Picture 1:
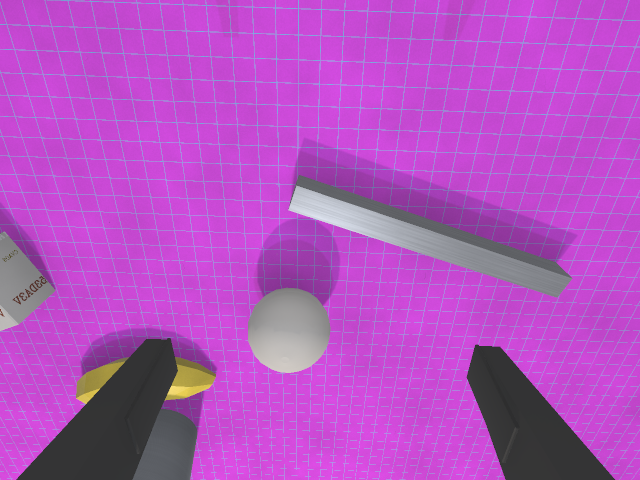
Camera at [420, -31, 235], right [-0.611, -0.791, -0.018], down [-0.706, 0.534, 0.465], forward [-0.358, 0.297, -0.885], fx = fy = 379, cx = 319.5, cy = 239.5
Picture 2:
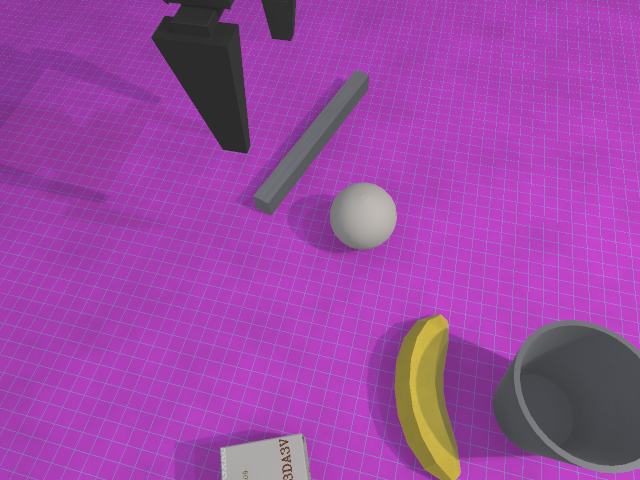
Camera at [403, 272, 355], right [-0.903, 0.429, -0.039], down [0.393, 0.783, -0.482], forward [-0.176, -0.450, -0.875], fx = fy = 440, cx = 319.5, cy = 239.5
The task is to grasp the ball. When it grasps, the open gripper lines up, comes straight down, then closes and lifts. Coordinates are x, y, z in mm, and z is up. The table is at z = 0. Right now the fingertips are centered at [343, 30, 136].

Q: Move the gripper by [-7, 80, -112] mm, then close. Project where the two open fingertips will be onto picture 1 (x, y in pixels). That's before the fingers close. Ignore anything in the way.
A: [161, 292] and [313, 295]

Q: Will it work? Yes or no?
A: No

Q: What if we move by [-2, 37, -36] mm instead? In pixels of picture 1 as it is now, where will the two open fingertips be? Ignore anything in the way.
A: [151, 336] and [374, 341]
